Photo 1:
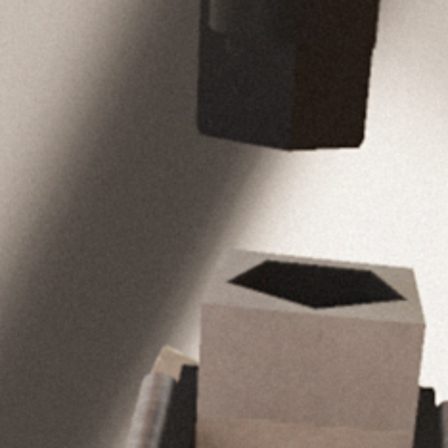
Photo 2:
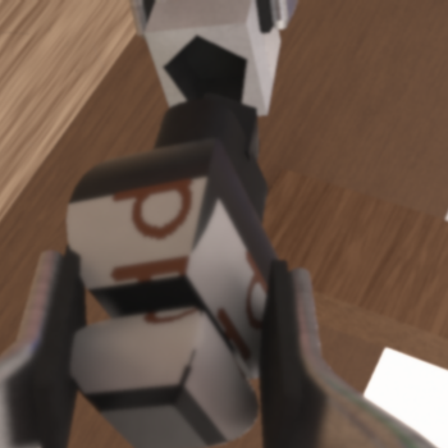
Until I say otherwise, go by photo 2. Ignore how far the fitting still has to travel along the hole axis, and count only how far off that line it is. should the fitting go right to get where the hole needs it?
no

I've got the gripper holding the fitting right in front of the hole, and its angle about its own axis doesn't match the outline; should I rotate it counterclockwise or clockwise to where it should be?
Rotate it 9° clockwise.
